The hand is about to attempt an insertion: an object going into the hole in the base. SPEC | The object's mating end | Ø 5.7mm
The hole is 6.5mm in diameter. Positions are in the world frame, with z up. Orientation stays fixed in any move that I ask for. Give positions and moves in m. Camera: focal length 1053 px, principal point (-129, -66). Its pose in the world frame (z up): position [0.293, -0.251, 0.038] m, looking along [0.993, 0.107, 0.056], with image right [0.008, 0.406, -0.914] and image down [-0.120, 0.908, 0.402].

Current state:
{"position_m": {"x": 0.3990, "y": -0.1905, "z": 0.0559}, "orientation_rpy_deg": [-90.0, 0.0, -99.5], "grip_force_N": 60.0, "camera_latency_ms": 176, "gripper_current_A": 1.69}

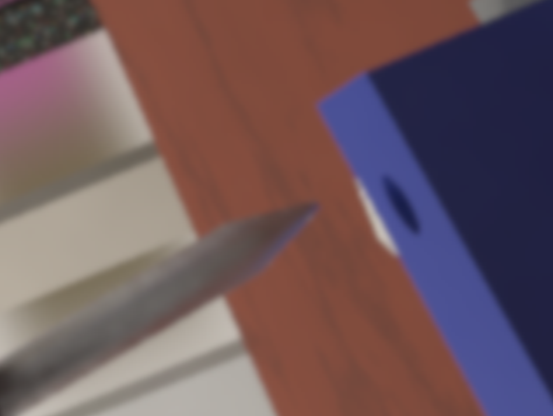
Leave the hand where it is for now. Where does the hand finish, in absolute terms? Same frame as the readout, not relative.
{"x": 0.3990, "y": -0.1905, "z": 0.0559}
